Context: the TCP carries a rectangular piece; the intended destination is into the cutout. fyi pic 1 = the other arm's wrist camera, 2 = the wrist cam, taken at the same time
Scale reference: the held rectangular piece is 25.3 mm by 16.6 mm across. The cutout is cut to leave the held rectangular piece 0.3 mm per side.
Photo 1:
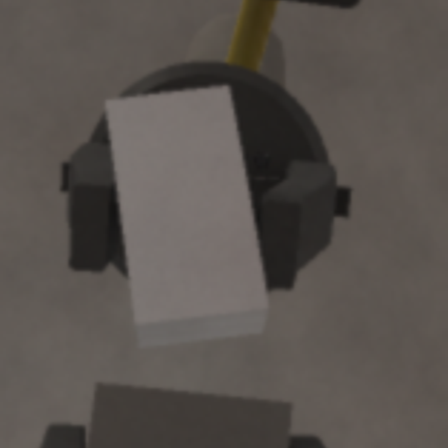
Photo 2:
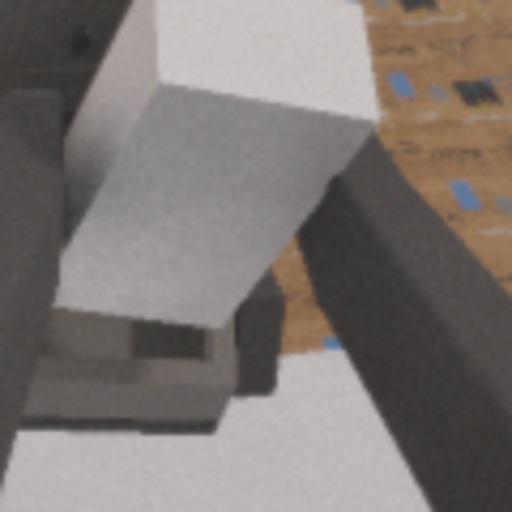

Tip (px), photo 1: (201, 328)
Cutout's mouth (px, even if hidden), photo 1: (193, 414)
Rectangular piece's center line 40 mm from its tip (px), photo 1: (173, 146)
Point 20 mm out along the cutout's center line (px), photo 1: (203, 316)
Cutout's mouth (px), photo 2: (116, 299)
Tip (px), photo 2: (128, 261)
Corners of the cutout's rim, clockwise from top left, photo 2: (28, 242), (203, 248), (206, 357), (25, 351)
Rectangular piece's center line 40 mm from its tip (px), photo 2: (238, 85)
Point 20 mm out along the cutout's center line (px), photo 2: (128, 239)
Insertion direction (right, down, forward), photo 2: [-0.01, 0.50, 0.87]
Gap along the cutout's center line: 18.4 mm
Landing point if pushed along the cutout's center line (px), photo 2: (117, 315)
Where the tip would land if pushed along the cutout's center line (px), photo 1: (192, 418)
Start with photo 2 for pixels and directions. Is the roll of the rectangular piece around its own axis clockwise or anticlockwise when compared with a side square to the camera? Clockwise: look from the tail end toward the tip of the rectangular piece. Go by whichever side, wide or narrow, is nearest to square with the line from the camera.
Anticlockwise
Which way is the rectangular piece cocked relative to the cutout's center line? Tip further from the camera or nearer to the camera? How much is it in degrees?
Nearer, 9°
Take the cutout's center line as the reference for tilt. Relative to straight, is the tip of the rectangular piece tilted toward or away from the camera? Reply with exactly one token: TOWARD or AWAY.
TOWARD
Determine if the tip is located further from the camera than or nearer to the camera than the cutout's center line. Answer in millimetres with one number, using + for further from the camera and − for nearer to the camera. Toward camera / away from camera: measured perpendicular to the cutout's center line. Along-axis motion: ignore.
-2.5
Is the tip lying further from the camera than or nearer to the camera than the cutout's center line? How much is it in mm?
Nearer, 2.5 mm
